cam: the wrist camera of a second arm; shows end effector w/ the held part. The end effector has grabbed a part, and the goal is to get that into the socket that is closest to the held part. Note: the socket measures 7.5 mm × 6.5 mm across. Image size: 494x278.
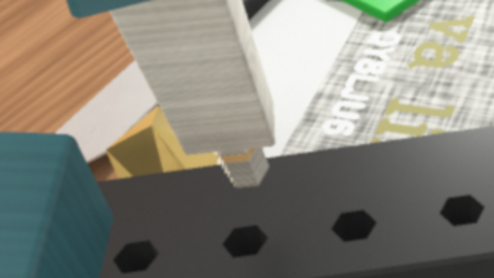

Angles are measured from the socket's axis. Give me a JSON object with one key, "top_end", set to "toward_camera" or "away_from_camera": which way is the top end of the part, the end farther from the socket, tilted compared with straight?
{"top_end": "toward_camera"}

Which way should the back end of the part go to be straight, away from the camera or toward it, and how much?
Away from the camera, 21 degrees.

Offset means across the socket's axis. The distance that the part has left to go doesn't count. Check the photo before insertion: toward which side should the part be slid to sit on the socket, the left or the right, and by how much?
The left, 3.3 mm

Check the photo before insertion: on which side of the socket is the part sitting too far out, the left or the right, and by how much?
The right, 3.3 mm

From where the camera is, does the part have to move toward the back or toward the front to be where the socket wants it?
front

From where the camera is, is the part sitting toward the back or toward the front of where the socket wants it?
back

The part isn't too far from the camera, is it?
Yes, it is.
